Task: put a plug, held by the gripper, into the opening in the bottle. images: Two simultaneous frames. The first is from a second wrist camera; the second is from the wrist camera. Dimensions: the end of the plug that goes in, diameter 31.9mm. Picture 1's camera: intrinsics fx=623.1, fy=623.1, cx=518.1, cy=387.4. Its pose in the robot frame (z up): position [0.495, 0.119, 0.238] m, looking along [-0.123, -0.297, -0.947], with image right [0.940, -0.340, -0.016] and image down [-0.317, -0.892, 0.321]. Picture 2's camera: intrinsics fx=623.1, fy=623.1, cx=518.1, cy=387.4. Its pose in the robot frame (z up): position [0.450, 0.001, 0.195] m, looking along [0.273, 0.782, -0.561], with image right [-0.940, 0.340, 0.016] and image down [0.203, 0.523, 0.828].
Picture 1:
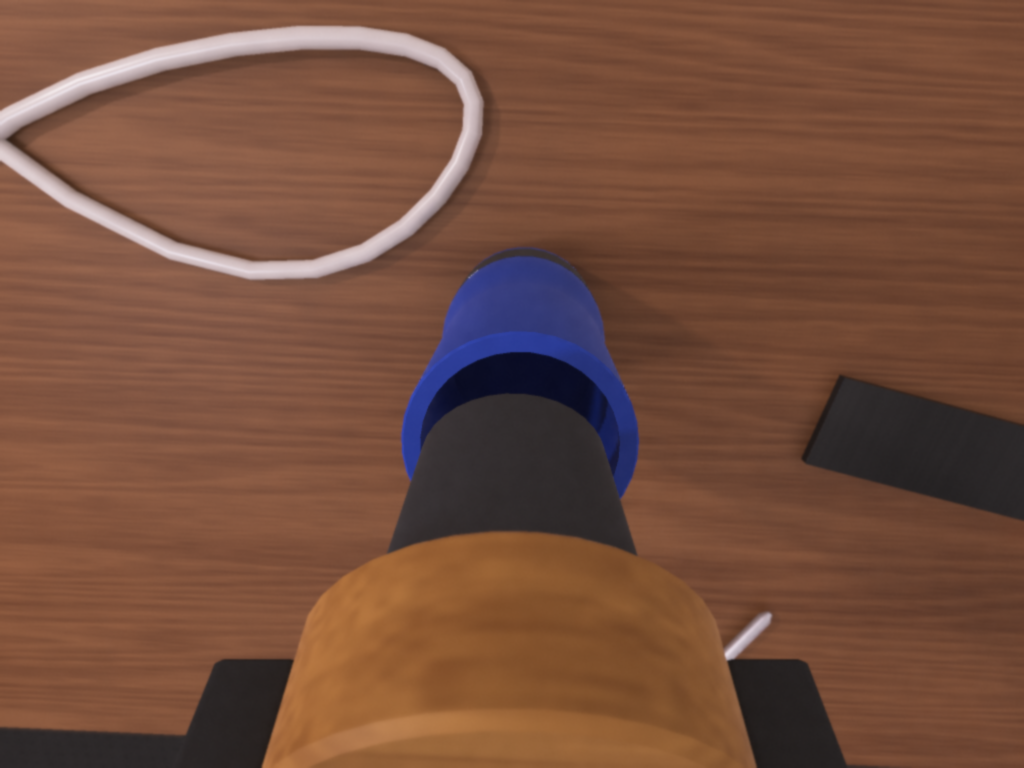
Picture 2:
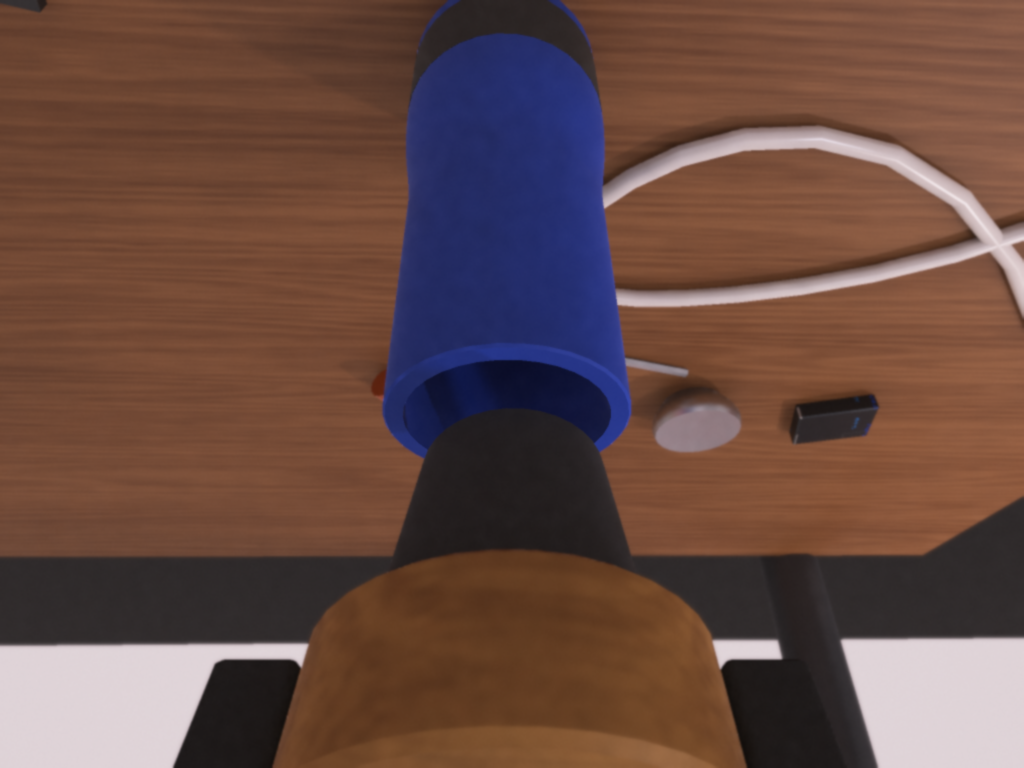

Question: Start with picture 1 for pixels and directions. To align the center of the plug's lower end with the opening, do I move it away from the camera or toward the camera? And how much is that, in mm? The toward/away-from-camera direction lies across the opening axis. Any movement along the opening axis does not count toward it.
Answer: away, 1 mm
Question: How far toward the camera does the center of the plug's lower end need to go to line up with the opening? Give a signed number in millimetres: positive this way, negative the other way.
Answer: -1
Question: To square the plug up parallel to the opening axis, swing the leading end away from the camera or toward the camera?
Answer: away
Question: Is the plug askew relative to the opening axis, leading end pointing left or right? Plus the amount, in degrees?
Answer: left, 2 deg
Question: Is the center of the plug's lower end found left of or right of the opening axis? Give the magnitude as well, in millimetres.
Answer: left, 1 mm
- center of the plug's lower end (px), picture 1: (513, 466)
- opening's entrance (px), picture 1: (519, 448)
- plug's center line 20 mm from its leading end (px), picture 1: (512, 582)
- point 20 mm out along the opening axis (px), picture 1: (517, 510)
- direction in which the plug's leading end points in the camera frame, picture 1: [0.00, -0.61, 0.80]
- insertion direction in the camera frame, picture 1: [0.02, -0.32, 0.95]
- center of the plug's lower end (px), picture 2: (513, 478)
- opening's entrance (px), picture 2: (507, 421)
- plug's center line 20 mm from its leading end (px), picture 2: (512, 594)
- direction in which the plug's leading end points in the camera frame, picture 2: [0.00, -0.61, 0.80]
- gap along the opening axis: 9 mm
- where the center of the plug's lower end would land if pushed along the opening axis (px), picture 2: (512, 425)
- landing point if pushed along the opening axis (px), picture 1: (514, 441)
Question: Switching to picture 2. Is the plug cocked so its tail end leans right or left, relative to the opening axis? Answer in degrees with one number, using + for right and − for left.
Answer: -1
